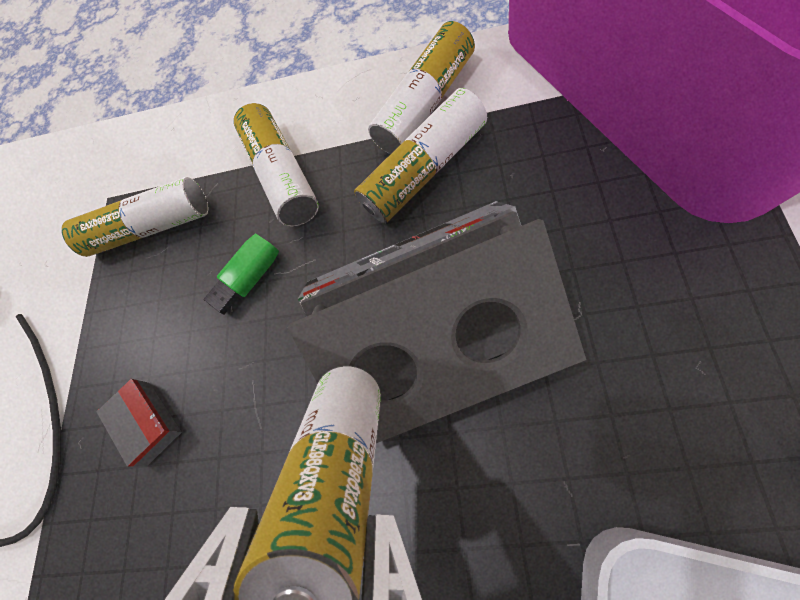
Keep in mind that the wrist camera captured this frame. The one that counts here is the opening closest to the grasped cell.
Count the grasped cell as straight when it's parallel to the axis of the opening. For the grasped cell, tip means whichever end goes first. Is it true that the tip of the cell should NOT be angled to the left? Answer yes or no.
no

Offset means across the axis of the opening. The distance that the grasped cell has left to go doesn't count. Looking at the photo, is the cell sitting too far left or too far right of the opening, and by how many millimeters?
Too far left, 11.8 mm

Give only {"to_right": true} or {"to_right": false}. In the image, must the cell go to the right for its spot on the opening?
{"to_right": true}

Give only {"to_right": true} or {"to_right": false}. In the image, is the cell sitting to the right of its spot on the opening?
{"to_right": false}

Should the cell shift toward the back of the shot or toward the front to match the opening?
Toward the front

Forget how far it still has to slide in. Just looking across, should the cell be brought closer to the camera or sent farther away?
closer
